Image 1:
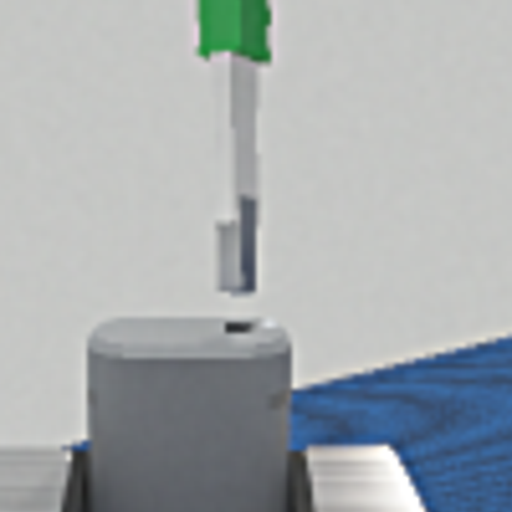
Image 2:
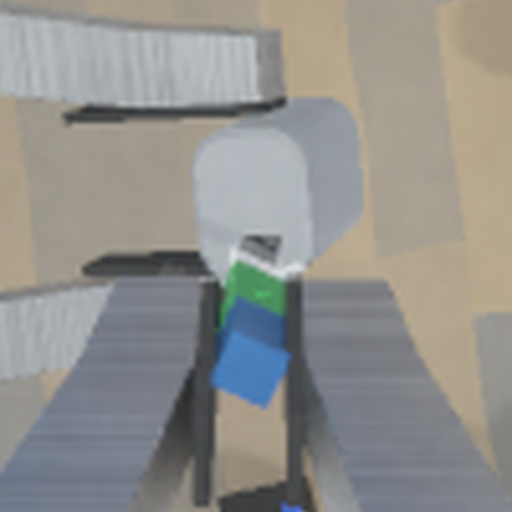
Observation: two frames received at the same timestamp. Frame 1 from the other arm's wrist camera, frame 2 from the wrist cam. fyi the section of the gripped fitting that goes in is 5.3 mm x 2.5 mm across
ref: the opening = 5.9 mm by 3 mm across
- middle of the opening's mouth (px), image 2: (263, 246)
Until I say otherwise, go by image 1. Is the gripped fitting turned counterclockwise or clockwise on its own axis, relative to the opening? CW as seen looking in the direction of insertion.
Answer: clockwise
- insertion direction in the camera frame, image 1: [0.00, 0.95, 0.32]
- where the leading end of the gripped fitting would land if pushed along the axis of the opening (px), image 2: (263, 246)
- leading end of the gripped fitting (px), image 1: (239, 292)
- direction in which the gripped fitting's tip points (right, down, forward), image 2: [0.01, -0.24, 0.97]
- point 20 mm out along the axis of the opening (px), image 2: (218, 280)
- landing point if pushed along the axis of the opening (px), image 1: (239, 327)
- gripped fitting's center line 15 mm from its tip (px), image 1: (236, 153)
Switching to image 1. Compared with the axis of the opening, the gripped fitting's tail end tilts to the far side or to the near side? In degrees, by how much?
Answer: 17° to the far side
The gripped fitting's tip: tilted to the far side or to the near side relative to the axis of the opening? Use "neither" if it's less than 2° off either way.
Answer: near side
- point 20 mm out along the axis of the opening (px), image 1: (240, 141)
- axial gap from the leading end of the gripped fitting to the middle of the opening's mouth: 4 mm
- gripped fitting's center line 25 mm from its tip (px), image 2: (253, 289)
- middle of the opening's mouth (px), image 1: (239, 327)
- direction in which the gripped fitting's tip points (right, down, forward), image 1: [0.02, 1.00, 0.03]
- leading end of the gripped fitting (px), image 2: (255, 252)
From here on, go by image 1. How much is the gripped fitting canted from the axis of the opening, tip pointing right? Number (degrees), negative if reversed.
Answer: 1
